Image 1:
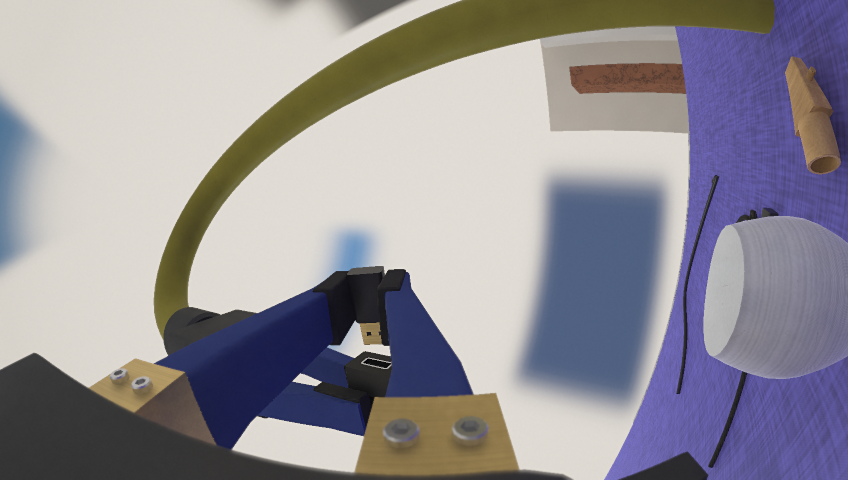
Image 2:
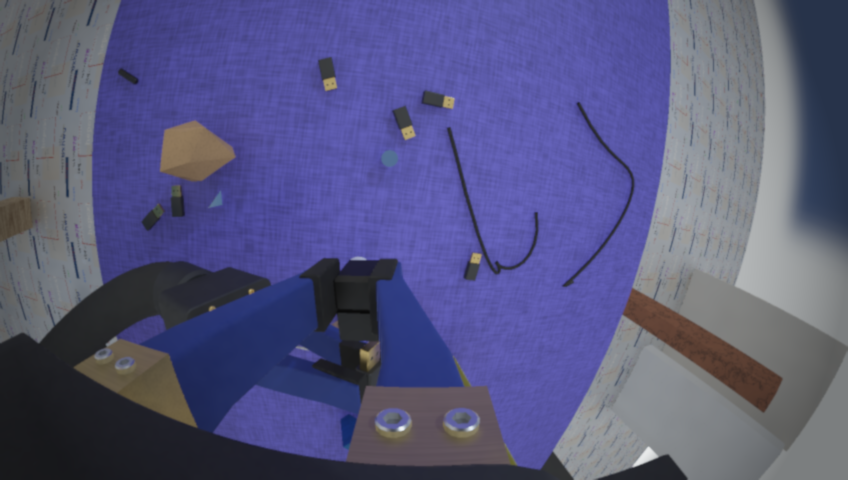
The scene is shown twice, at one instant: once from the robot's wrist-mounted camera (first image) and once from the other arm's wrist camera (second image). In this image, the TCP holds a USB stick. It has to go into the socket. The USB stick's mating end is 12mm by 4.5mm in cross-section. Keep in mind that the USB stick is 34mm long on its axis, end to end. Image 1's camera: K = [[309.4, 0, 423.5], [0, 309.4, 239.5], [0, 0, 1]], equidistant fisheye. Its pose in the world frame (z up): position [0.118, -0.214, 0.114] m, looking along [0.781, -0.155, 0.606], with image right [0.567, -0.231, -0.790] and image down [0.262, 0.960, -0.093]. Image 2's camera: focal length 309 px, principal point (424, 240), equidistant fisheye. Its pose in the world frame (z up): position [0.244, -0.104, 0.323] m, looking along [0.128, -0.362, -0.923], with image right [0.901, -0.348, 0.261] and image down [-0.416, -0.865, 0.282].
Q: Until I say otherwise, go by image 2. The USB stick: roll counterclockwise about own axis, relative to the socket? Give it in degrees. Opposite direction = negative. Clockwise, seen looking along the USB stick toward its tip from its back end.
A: 21

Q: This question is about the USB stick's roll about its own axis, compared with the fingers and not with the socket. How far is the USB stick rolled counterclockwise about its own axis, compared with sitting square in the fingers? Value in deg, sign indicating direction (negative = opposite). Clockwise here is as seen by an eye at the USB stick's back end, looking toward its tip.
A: 0

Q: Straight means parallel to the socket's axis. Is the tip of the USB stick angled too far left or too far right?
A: Too far right

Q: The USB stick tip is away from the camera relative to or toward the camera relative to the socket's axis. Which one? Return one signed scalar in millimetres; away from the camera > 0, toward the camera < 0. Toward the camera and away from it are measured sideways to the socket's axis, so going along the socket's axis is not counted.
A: -1
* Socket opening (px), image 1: (376, 363)
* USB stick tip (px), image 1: (377, 342)
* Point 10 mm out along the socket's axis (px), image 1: (374, 343)
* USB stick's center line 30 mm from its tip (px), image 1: (366, 279)
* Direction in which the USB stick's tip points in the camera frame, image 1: [0.10, 0.97, 0.23]
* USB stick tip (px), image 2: (370, 344)
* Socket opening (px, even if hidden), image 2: (363, 326)
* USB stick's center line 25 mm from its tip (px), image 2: (368, 384)
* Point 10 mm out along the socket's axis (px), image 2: (365, 345)
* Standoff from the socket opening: 10 mm
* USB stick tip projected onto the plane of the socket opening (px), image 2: (369, 326)
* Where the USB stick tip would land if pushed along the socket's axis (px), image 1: (379, 360)

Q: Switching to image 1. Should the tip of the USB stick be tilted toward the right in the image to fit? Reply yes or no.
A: no
